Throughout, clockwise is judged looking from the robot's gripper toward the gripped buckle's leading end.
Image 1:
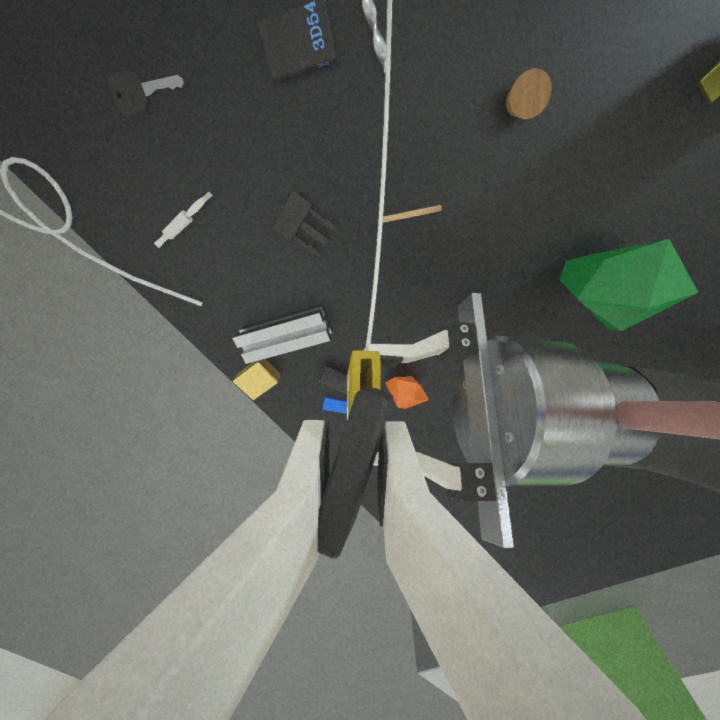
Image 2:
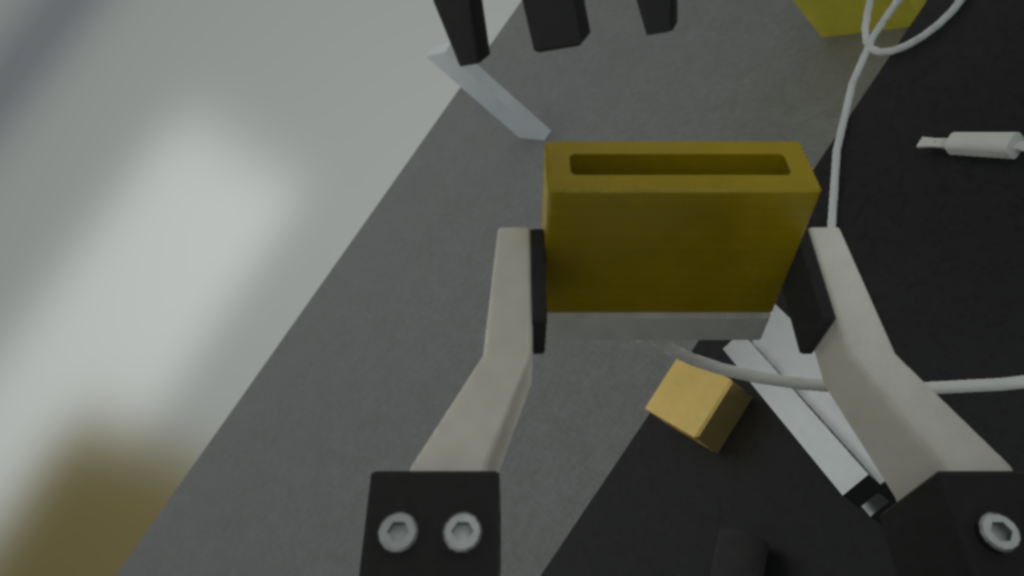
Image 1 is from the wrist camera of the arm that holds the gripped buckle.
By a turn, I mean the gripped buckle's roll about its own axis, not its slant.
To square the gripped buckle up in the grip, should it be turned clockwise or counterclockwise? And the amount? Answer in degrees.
counterclockwise, 17°
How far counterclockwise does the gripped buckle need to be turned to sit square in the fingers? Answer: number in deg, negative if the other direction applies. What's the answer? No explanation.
17
